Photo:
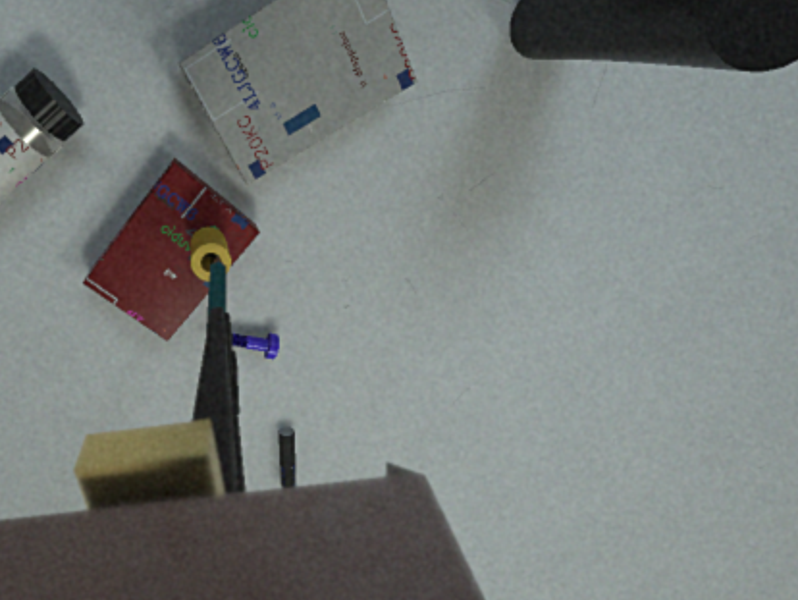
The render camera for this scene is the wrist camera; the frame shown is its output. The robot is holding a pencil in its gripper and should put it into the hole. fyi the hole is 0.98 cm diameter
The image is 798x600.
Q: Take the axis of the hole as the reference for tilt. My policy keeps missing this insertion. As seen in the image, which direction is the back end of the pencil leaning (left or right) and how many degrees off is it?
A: Left, 4 degrees
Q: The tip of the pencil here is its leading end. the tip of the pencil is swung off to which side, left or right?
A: right
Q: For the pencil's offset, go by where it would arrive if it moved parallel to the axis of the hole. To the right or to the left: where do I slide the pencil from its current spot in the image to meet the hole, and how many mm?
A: To the left, 4 mm
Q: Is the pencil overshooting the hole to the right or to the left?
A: right
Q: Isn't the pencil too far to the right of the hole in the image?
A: Yes
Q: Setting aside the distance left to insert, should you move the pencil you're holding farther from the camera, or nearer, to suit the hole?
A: Farther
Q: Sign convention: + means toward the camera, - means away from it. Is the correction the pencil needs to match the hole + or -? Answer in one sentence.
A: The correction is -.
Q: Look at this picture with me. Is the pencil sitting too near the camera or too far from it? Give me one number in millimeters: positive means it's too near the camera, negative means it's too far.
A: +4 mm
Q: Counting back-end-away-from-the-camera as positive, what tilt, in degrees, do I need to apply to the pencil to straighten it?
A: -2 degrees
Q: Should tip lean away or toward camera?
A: away
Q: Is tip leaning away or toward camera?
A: toward
